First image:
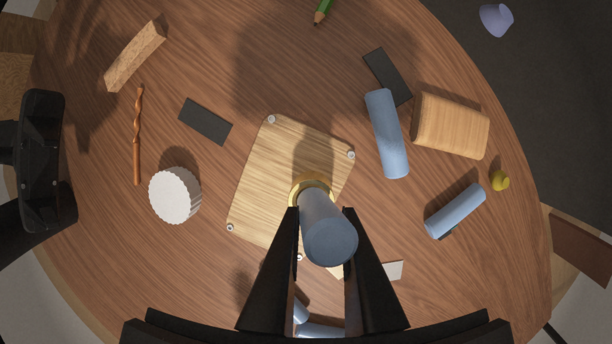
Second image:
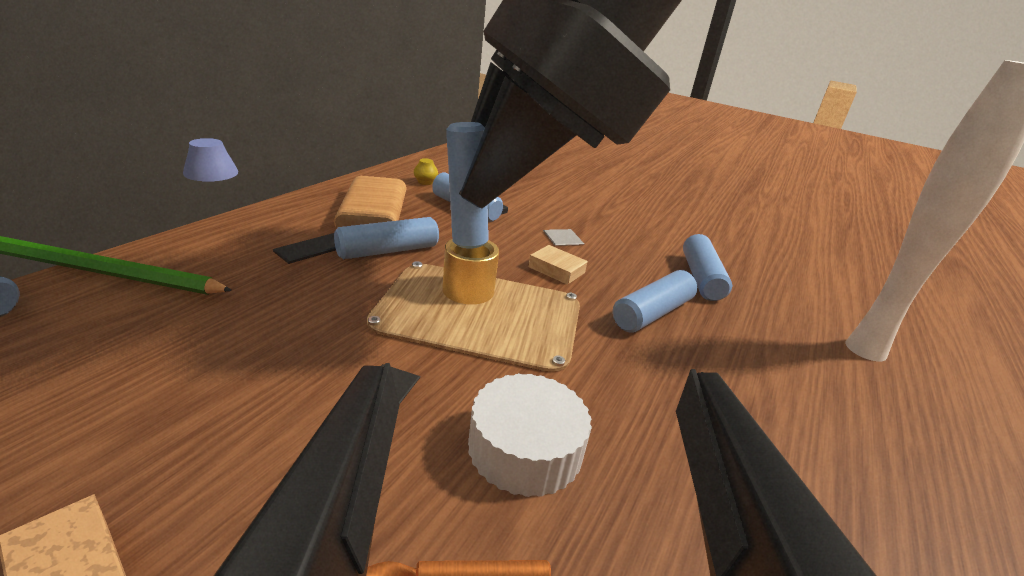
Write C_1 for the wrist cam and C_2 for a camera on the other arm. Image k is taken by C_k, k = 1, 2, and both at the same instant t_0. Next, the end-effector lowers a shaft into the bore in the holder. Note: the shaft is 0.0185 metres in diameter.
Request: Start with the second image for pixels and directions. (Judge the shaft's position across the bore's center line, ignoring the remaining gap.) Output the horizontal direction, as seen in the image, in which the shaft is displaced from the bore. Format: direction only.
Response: left
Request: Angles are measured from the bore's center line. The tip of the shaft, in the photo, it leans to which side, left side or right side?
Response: right
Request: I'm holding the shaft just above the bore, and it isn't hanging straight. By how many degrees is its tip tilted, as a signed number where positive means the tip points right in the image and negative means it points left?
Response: 7°
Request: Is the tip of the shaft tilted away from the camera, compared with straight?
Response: No
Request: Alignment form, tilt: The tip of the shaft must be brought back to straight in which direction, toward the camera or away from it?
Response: The tip must be brought back 5° away from the camera.
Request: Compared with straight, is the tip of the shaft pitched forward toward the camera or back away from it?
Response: The tip is pitched forward toward the camera.
